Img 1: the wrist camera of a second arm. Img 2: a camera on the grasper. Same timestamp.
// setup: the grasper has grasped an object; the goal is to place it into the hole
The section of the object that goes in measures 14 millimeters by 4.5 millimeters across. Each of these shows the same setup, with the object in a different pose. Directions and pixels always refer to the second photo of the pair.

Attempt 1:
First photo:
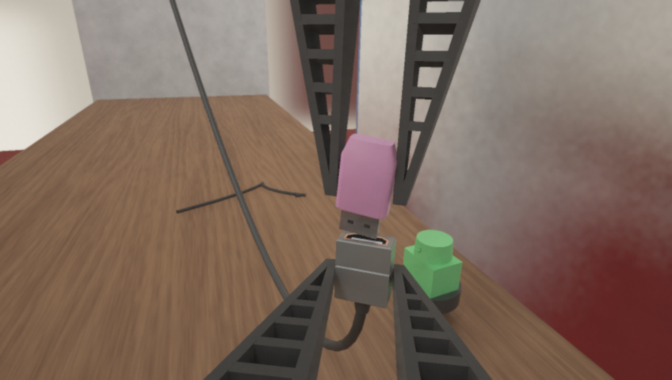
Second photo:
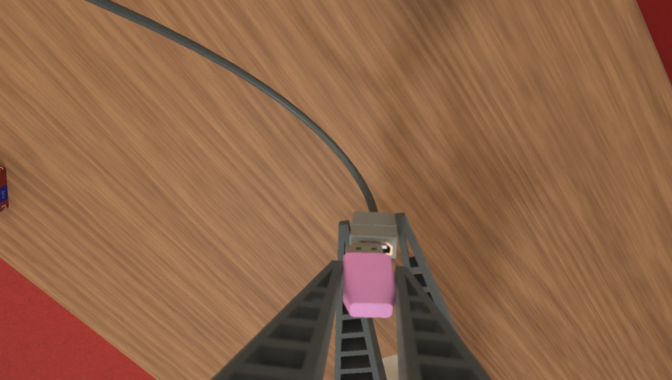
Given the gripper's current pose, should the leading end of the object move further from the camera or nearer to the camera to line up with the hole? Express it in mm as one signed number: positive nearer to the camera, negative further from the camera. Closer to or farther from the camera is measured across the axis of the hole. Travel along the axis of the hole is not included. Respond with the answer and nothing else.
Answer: -1.1
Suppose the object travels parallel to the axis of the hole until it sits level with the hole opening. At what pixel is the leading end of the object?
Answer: (365, 244)
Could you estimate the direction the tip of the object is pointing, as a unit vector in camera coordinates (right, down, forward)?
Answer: [0.01, -0.49, 0.87]

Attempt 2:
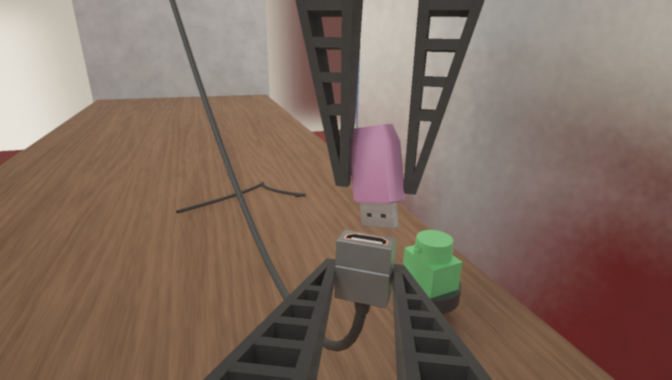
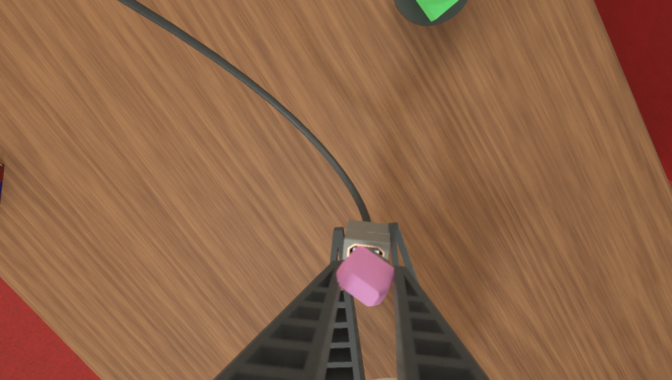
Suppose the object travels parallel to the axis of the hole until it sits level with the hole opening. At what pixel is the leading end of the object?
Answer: (377, 252)
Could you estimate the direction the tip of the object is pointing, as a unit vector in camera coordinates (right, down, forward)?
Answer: [0.28, -0.12, 0.95]

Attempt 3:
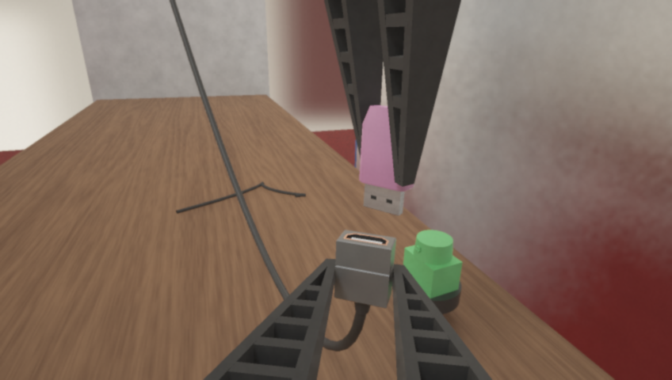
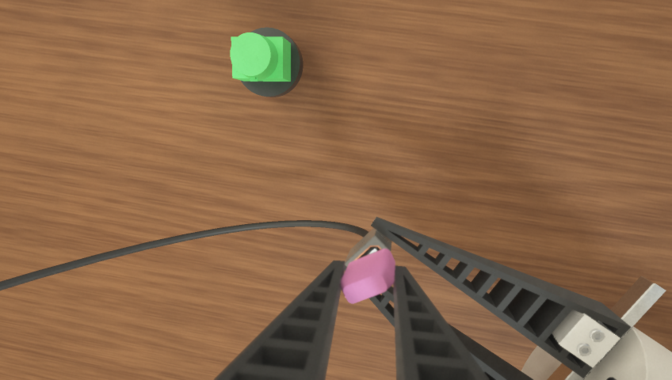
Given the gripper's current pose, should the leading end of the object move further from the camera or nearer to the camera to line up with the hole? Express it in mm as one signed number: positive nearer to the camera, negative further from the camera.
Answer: -4.6
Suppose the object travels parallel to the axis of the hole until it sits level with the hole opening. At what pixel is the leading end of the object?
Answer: (375, 250)
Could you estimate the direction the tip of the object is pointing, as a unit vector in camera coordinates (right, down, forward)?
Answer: [0.17, -0.12, 0.98]

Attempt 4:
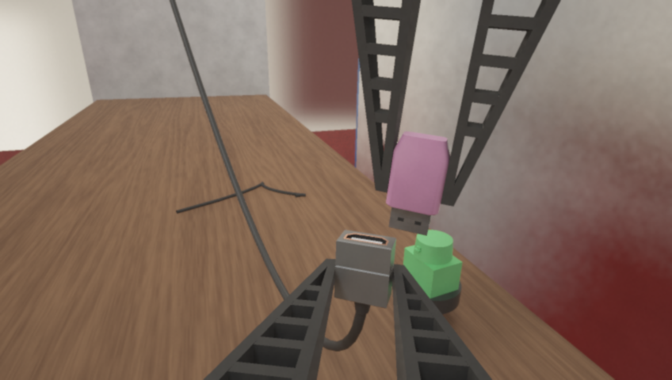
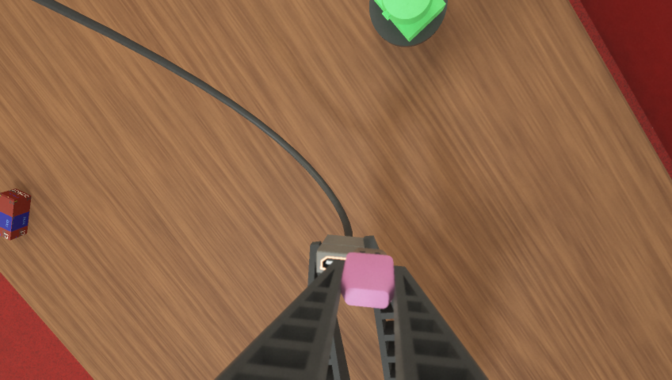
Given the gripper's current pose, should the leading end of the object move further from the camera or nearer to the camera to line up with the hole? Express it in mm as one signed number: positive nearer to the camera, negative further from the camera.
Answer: -11.3
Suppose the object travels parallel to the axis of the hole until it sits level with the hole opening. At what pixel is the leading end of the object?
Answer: (370, 250)
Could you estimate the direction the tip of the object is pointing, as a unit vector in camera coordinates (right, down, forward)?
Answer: [0.11, -0.27, 0.96]

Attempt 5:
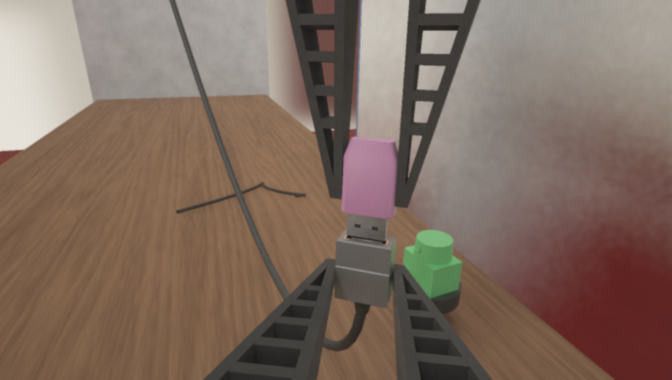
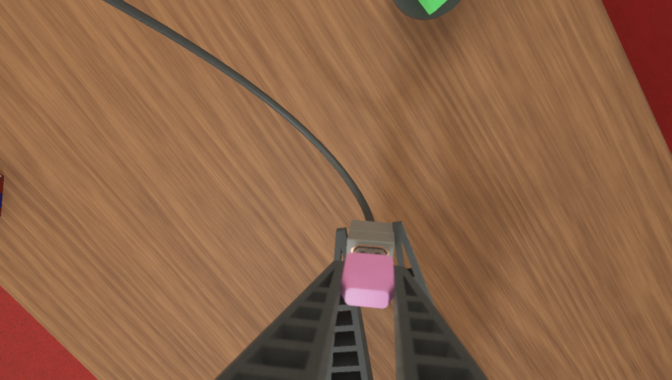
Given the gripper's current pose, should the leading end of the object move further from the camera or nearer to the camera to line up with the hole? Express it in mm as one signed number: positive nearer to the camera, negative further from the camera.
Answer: 0.0
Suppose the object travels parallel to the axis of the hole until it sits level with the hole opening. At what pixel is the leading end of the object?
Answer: (370, 252)
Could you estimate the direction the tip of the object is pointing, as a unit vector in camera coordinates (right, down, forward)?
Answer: [0.11, -0.27, 0.96]
